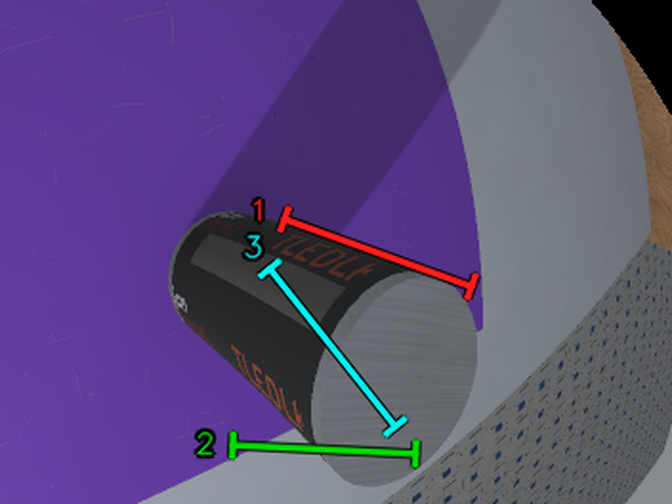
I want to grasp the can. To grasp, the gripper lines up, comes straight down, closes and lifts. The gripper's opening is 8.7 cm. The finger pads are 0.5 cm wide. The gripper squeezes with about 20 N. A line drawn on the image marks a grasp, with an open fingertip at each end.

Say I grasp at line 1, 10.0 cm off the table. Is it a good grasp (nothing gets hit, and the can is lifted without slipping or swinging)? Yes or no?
No
